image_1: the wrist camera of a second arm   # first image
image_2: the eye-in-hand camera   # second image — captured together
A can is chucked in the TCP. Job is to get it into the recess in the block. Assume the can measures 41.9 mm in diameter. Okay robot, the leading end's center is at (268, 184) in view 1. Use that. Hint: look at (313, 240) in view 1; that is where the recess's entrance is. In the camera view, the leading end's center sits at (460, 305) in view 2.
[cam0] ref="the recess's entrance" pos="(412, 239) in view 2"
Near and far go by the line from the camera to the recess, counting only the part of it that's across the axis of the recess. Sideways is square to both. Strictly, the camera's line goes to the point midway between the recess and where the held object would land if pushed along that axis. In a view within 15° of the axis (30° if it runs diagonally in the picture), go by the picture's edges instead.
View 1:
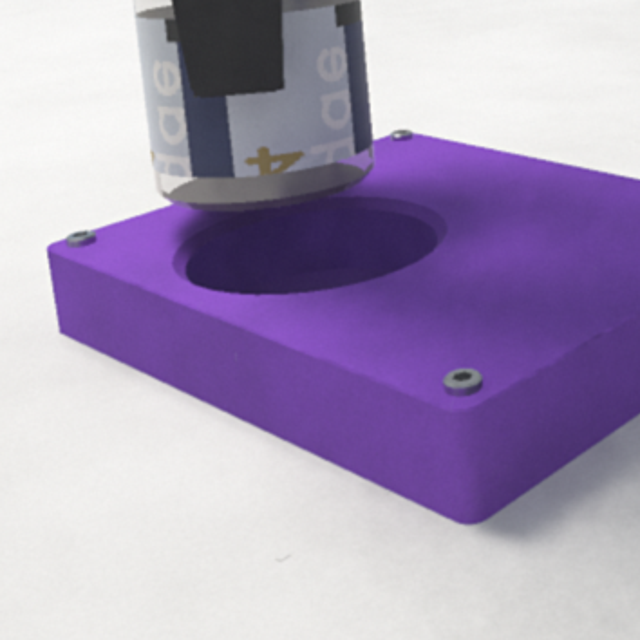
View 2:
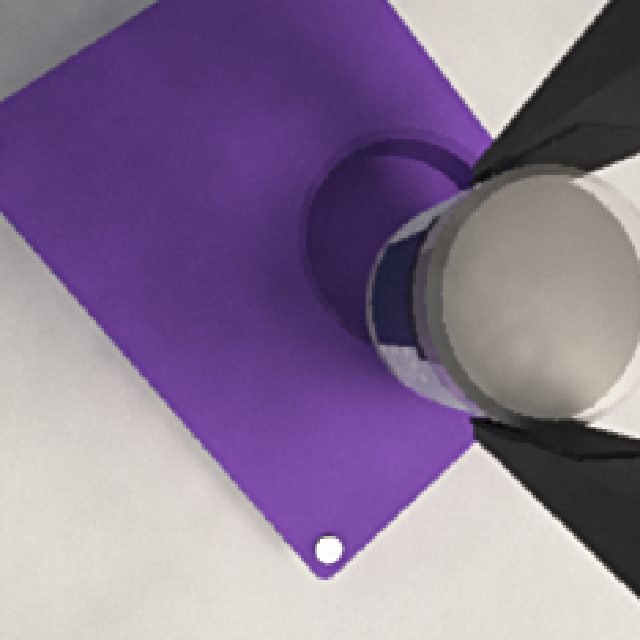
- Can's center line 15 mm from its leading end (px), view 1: (261, 109)
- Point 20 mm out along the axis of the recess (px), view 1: (302, 139)
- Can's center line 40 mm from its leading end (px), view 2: (545, 298)
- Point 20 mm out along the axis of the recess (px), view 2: (441, 220)
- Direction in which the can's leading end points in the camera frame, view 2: [-0.26, 0.00, 0.97]
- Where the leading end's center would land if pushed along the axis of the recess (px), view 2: (449, 308)
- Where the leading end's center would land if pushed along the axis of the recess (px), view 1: (272, 218)
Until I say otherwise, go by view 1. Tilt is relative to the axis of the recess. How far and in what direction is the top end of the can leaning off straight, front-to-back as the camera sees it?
4° away from the camera
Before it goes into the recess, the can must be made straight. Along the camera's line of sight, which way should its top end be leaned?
Toward the camera
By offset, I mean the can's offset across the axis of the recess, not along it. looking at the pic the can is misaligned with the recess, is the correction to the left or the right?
to the right
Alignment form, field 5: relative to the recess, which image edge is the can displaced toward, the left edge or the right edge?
Left edge
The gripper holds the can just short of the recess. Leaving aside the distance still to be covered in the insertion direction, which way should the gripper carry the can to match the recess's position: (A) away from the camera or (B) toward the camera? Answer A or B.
B
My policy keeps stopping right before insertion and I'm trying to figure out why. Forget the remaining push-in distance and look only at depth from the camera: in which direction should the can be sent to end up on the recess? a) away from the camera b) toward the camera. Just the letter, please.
b
